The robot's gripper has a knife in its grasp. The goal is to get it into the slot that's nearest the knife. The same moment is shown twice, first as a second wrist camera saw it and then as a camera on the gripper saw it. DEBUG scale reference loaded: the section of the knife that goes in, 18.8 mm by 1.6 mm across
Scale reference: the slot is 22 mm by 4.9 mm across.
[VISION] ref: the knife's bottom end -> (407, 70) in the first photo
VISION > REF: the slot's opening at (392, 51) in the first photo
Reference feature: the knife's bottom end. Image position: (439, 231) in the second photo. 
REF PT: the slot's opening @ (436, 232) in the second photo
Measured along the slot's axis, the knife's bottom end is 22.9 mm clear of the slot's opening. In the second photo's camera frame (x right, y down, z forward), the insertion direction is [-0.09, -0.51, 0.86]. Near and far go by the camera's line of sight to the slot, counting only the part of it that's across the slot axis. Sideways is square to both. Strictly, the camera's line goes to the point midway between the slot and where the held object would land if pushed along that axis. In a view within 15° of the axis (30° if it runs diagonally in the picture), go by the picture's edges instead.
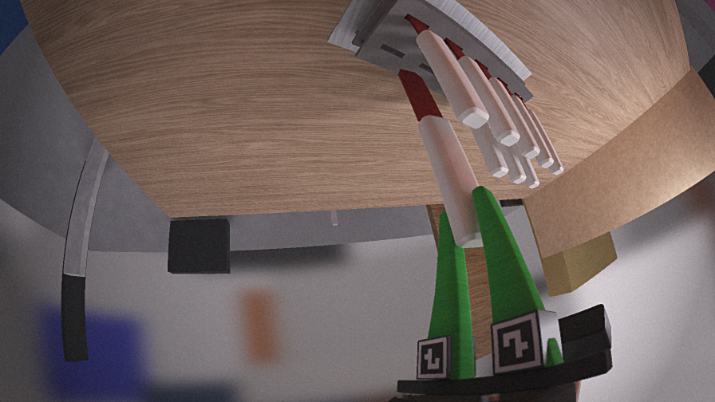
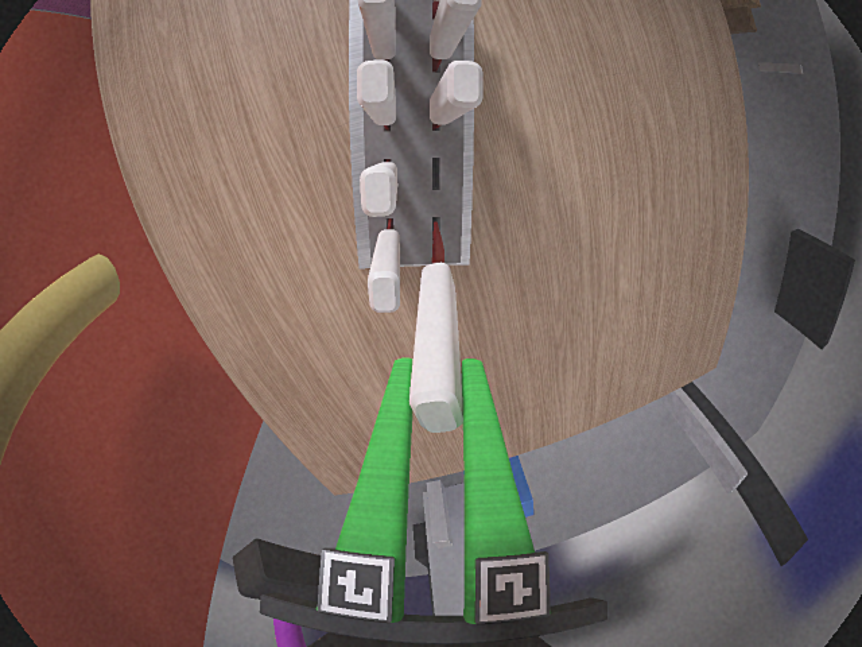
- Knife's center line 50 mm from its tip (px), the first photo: (427, 111)
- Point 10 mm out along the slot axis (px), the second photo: (437, 235)
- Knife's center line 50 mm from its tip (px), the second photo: (438, 268)
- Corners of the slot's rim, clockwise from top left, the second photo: (432, 216), (439, 216), (439, 247), (432, 247)
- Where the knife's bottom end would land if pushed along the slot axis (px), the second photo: (435, 223)
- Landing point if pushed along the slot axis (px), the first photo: (399, 53)

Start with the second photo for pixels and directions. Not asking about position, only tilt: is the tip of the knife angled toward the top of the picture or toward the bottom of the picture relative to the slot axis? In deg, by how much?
Up, 7 deg

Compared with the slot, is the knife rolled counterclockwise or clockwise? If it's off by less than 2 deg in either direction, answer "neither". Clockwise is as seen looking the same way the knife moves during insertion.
Counterclockwise

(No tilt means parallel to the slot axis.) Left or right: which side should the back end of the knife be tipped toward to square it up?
Right

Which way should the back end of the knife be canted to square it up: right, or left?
It should be canted right.

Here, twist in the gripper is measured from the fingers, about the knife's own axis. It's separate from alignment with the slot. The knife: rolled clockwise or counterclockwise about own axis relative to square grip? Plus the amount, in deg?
Counterclockwise, 15 deg

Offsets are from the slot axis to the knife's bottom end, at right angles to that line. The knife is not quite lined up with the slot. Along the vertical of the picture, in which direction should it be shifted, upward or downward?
Downward

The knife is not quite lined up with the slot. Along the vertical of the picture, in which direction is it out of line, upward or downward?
Upward
